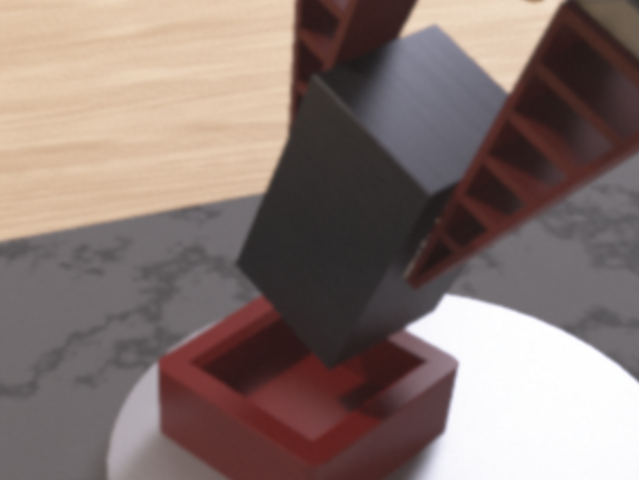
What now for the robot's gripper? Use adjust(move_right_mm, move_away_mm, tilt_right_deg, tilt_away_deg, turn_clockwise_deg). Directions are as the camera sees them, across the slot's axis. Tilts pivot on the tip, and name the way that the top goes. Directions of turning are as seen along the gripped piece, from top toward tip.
adjust(-4.8, -6.3, -15, 13, -4)

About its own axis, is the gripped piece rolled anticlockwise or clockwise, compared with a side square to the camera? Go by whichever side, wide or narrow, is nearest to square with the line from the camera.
Clockwise

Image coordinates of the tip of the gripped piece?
(334, 289)

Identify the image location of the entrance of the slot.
(306, 361)

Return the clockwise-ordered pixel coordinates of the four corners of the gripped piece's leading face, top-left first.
(234, 265), (340, 212), (434, 312), (328, 372)

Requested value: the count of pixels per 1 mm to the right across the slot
4.3

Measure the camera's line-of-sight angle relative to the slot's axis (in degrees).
51°

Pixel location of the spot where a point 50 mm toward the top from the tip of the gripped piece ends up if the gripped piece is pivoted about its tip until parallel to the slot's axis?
(356, 80)

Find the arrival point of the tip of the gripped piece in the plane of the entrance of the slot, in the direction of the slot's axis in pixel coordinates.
(328, 346)

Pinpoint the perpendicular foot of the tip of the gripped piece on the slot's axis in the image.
(312, 304)
